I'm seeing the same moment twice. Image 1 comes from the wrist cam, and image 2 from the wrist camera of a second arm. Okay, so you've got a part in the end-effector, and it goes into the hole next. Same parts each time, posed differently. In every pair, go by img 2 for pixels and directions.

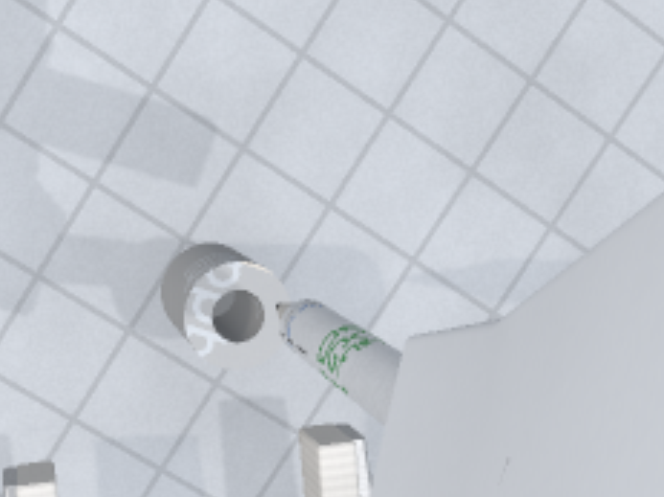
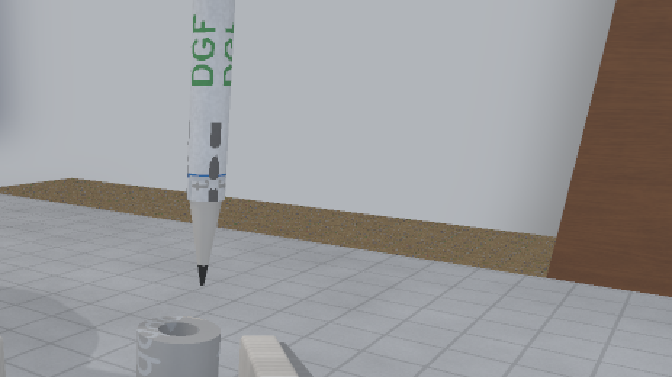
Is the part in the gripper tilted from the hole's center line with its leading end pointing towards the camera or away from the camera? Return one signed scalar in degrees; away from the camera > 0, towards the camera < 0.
-0.1
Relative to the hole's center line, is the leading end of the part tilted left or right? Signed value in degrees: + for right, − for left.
0.3
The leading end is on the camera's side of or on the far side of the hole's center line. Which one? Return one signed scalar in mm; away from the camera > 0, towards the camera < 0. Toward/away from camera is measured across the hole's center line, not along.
3.2

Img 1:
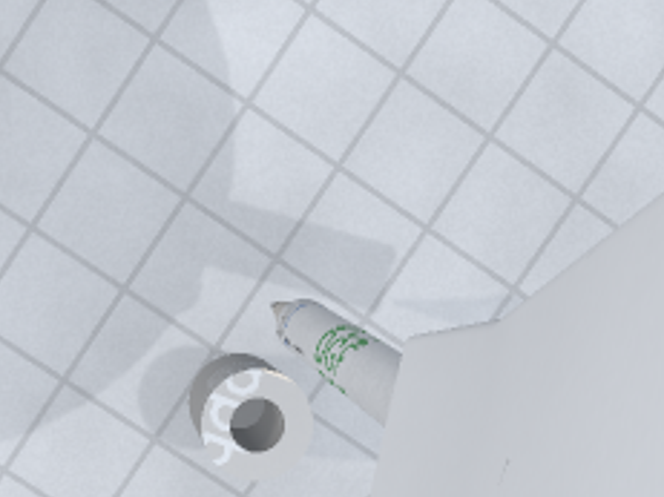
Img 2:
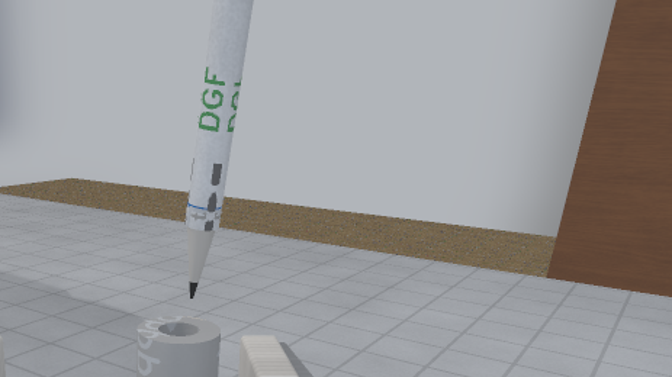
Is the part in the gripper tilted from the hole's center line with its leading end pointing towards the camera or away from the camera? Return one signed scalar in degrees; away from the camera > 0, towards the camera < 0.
6.3
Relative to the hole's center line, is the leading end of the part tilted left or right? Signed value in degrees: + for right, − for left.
-5.1
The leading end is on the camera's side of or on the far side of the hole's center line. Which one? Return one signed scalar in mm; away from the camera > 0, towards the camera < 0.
20.5

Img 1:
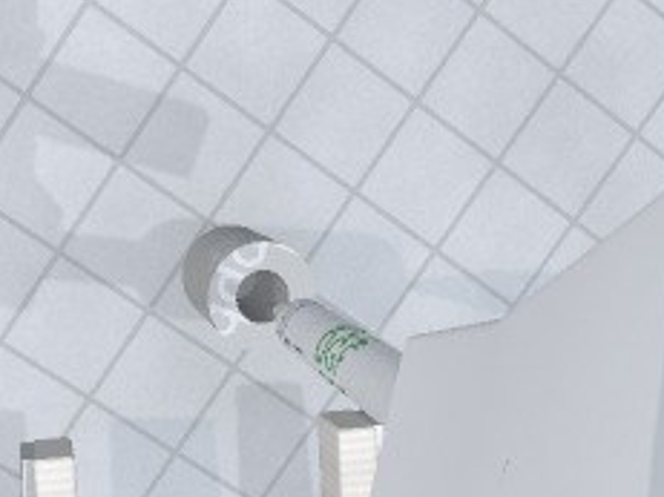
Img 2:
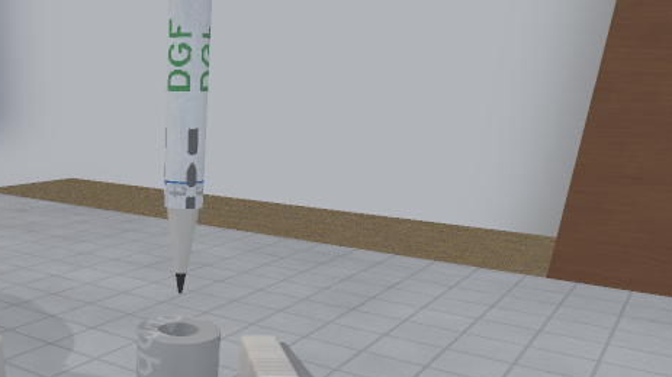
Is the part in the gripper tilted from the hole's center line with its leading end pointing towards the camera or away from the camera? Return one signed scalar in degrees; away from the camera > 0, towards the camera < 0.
0.0
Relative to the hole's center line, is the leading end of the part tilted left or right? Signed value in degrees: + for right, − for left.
0.0
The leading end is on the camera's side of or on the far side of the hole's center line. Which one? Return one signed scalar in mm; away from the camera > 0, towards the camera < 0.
0.0

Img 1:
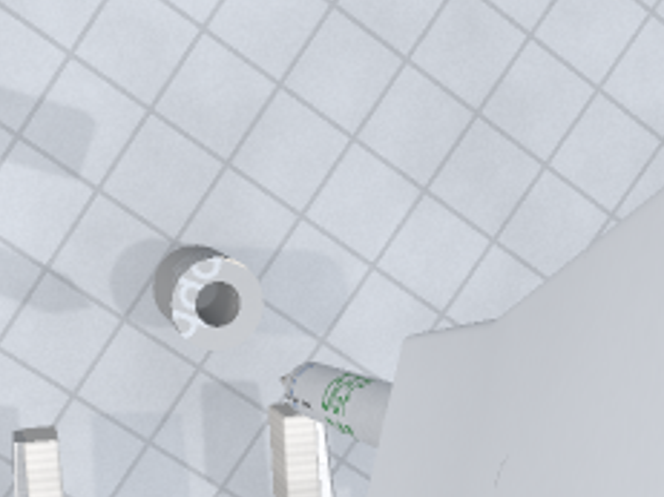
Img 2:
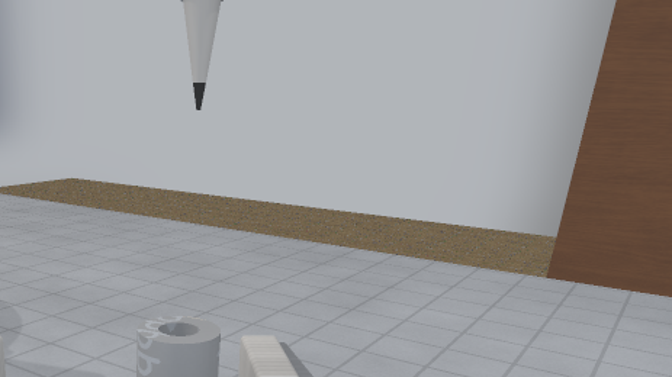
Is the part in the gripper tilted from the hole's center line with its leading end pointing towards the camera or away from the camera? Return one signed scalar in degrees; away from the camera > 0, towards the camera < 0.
-6.6
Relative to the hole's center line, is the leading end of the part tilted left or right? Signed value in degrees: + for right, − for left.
0.5
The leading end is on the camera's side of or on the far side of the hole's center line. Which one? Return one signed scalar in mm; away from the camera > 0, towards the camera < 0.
-6.4

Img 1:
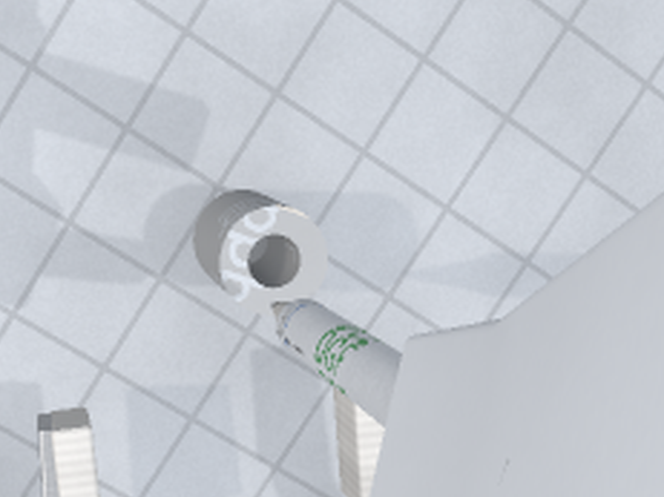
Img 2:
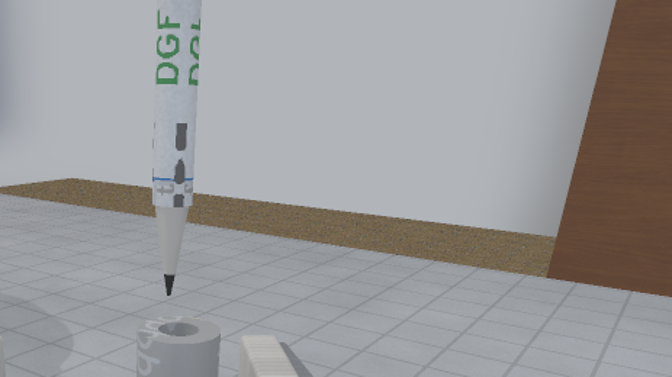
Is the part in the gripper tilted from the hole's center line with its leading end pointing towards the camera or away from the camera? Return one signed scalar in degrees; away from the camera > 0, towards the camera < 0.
-1.4
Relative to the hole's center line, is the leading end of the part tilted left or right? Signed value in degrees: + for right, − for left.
-0.4
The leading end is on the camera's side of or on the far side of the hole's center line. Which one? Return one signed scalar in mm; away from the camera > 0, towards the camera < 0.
-5.7
